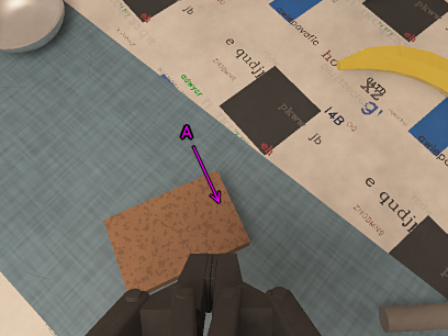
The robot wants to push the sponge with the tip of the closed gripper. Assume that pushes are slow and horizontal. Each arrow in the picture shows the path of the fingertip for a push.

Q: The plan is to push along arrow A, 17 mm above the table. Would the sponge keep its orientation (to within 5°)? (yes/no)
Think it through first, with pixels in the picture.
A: The push goes from [193, 146] to [218, 201].
In the picture, it goes mostly down.
The center of mass is at [178, 233].
The push's line passes right of the center of mass.
Pushing down, right of the center of mass, turns it clockwise.
Answer: no
